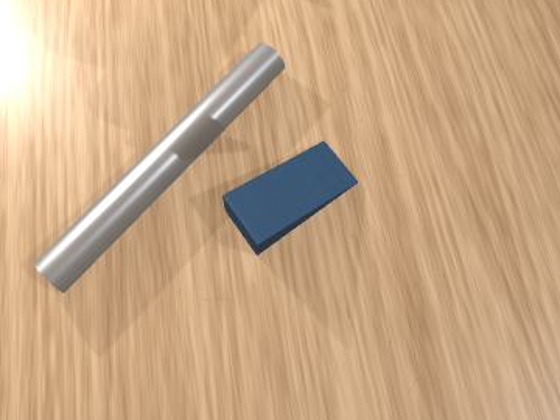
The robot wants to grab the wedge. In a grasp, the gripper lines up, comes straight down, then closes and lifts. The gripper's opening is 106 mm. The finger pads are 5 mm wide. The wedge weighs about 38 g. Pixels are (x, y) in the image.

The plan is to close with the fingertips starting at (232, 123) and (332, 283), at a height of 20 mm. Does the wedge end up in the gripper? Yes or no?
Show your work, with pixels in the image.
Way in: clear.
The fingers overlap it by 3 mm from their tips.
Width at the pads: 32 mm
Once gripped, the pads press on it about 5° from head-on.
Weight: about 38 g
Center of mass: (278, 201), 1 mm horizontally from the middle of where it's gripped
The pads can hold that.
Answer: Yes
